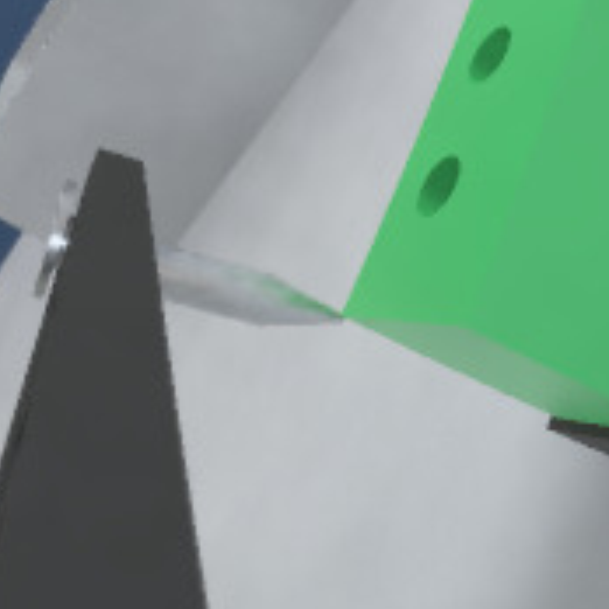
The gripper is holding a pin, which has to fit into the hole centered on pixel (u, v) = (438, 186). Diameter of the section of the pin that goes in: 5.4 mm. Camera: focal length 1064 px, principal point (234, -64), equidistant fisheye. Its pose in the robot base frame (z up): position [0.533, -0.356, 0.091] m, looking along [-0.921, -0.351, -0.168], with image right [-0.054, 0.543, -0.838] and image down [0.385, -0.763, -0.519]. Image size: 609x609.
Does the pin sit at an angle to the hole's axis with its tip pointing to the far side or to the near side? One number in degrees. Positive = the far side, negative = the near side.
-6
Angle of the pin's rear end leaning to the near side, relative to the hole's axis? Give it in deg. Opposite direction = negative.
-6
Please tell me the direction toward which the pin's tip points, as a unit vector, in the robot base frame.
[-0.02, 0.24, -0.97]
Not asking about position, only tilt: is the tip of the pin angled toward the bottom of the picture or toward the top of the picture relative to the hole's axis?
up
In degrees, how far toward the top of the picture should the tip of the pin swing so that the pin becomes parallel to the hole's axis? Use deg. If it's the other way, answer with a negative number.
-13
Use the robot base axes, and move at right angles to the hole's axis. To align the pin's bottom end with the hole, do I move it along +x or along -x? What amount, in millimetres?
-x, 5.3 mm
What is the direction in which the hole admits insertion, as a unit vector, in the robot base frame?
[0.00, 0.00, -1.00]
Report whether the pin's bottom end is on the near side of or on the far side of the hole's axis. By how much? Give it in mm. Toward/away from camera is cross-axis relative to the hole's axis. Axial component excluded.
far side, 3.7 mm
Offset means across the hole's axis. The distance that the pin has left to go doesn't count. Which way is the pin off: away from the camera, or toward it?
away
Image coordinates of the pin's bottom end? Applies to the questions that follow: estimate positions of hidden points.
(343, 319)
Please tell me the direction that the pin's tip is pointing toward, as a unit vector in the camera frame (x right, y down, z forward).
[0.95, 0.31, 0.10]
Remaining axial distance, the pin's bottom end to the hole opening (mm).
0.2 mm
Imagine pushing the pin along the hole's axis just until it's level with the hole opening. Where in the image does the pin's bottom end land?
(345, 320)
